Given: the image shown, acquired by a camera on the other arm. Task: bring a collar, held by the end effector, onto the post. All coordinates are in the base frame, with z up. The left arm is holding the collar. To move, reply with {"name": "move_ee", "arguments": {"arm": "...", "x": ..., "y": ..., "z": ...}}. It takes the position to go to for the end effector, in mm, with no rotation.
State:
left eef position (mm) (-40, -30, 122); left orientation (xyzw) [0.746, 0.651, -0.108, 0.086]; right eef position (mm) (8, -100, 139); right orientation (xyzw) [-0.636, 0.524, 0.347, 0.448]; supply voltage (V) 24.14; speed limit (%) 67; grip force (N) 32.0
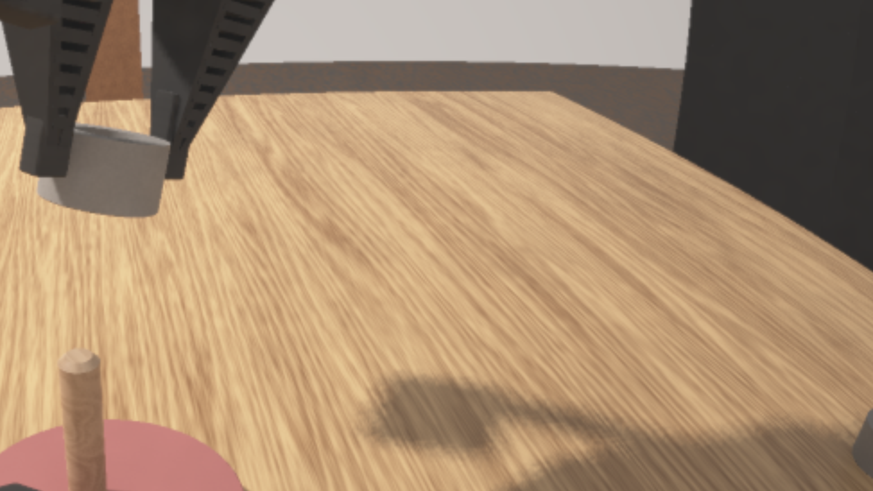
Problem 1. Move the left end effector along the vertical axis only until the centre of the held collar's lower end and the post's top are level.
{"name": "move_ee", "arguments": {"arm": "left", "x": -40, "y": -30, "z": 78}}
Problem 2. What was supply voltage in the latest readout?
24.14 V
